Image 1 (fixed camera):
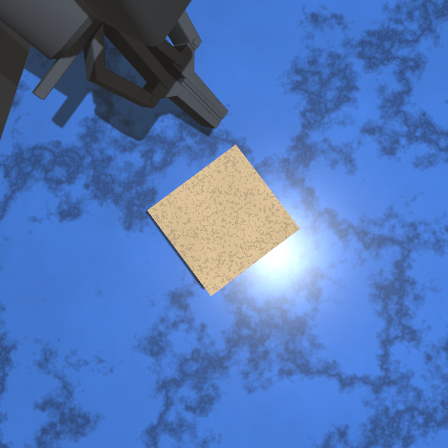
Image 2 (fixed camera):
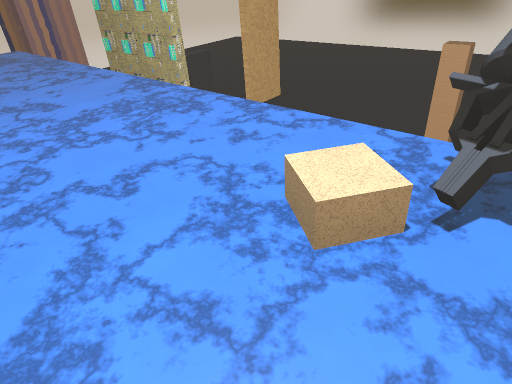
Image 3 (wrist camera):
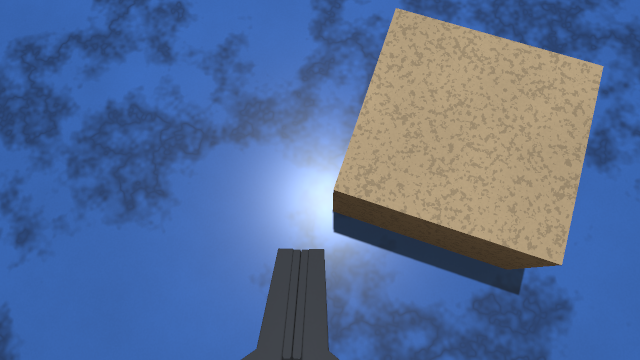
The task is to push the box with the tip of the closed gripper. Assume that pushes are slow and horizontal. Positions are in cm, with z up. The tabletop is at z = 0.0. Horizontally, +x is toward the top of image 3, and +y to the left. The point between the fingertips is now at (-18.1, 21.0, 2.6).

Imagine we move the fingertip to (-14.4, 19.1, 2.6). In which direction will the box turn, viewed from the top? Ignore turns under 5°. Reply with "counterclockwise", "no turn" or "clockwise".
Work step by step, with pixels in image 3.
The push goes from (302, 271) to (354, 168).
In image 3, it goes mostly up.
The center of mass is at (454, 146). Projected to the push's height, it's at (457, 142).
The push's line passes left of the center of mass.
Pushing up, left of the center of mass, turns it clockwise.
Answer: clockwise
